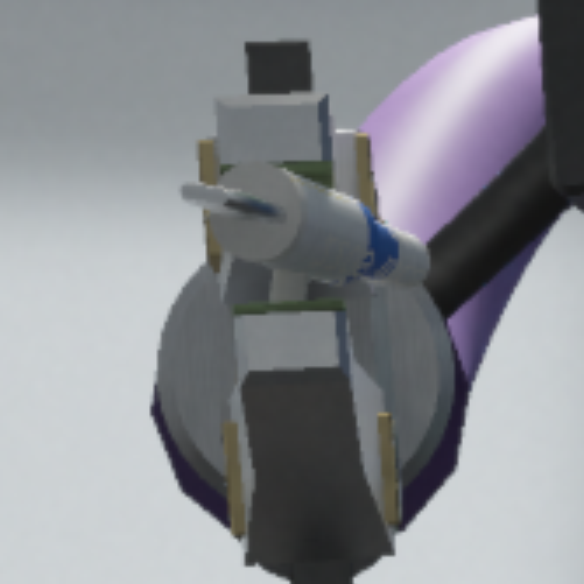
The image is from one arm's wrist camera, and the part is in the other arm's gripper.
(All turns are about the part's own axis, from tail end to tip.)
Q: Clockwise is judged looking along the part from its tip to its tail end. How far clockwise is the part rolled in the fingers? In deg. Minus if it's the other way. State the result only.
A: 16

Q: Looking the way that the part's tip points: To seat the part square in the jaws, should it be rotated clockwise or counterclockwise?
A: clockwise
